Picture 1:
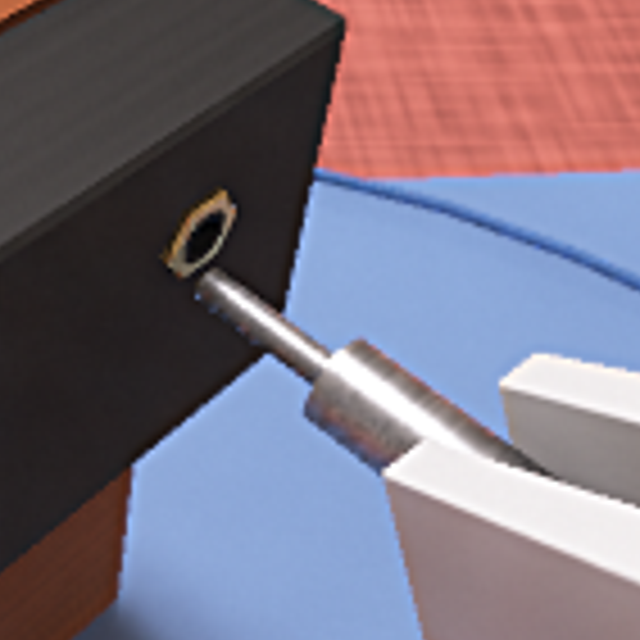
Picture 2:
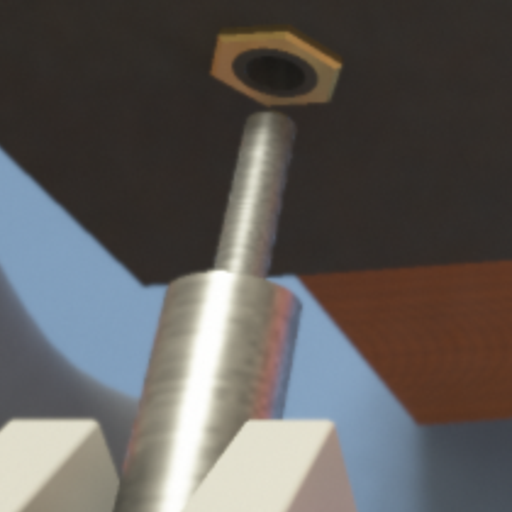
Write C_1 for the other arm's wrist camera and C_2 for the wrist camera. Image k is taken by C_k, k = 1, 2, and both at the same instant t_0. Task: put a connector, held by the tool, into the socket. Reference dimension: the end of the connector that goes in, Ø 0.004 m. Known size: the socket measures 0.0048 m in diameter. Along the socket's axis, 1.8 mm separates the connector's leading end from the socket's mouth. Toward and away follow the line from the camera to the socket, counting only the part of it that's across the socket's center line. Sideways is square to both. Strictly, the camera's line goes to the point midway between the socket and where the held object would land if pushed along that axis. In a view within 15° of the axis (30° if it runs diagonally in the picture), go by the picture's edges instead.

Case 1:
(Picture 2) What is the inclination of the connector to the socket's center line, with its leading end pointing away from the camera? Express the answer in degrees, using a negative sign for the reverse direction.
-1

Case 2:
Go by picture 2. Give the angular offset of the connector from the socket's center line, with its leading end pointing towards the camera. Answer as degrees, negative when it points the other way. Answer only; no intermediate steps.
+1

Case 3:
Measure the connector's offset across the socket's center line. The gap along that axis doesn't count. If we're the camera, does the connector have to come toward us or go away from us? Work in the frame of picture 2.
toward us

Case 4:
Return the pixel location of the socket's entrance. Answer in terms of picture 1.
[204, 237]

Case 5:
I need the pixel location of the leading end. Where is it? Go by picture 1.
[202, 280]

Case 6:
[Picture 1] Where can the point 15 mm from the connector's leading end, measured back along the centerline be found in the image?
[311, 361]

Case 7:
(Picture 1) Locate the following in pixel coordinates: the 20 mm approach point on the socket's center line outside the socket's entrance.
[354, 342]

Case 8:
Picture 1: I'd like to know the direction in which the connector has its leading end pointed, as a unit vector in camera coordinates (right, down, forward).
[-0.71, -0.54, 0.46]

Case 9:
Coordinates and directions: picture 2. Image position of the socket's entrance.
[275, 73]

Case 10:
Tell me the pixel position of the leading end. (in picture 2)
[272, 119]

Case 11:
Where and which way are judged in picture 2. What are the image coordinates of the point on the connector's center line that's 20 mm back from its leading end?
[230, 323]

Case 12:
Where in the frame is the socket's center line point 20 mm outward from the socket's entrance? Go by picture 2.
[230, 274]

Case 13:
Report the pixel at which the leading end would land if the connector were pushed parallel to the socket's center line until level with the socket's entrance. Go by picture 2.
[276, 103]

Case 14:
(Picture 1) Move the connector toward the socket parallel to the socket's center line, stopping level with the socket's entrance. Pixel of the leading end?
[190, 271]

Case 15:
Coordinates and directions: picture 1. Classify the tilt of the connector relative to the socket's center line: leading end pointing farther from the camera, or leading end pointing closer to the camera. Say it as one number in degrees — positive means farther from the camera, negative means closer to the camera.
-1
